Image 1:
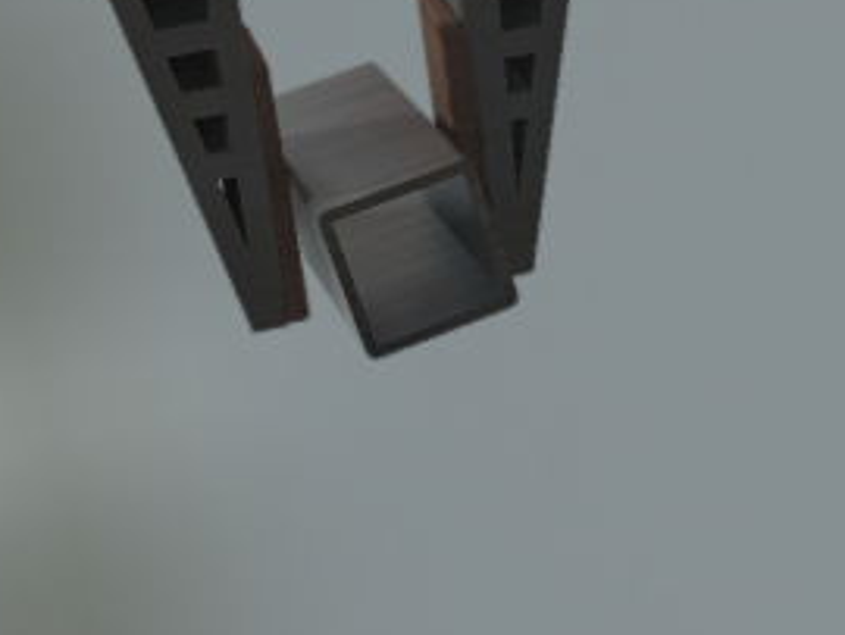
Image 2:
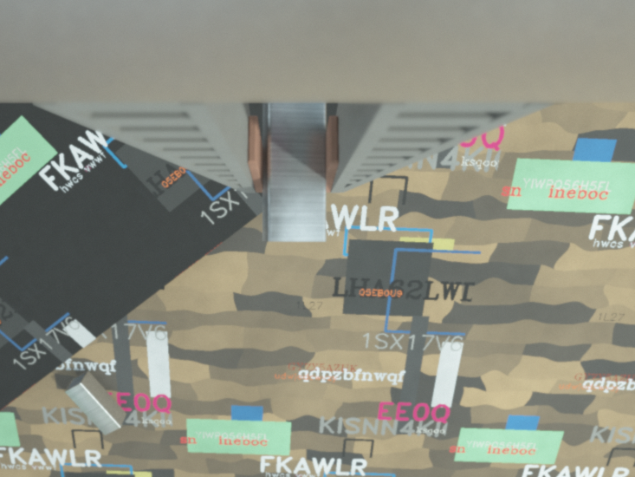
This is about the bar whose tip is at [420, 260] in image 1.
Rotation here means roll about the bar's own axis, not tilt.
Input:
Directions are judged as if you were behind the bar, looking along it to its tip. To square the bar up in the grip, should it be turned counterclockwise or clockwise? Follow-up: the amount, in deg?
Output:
9.2° counterclockwise
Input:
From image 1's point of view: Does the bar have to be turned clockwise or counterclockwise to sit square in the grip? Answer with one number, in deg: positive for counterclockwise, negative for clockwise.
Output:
-9.2
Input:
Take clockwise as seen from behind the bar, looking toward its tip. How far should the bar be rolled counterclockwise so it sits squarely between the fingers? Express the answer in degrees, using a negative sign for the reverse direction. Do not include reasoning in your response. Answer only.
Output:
9.2
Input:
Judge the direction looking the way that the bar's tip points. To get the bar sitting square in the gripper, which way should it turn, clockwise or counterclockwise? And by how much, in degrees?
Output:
9.2° counterclockwise
